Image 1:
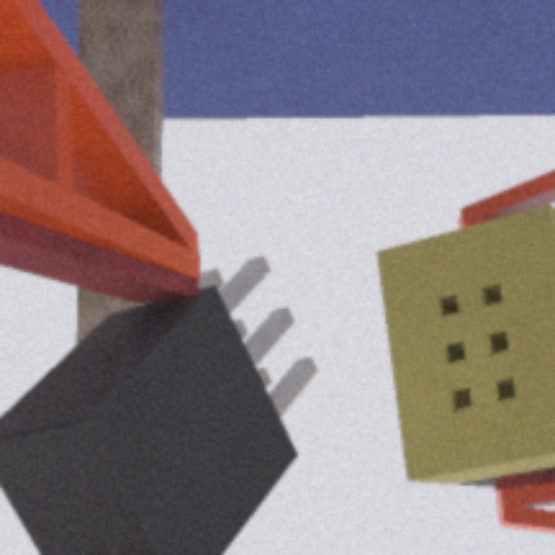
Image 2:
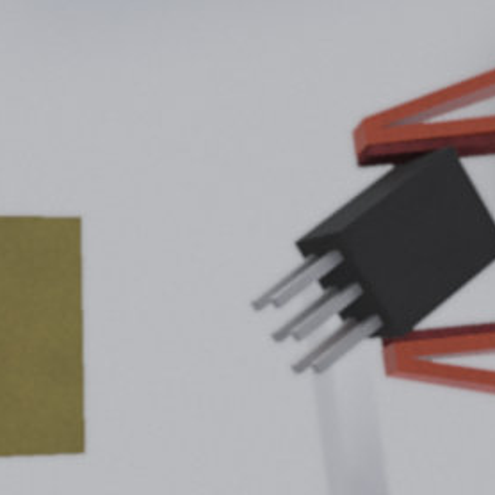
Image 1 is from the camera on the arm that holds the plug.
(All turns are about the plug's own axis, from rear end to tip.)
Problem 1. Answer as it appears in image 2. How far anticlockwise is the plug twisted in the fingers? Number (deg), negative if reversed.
-9.1
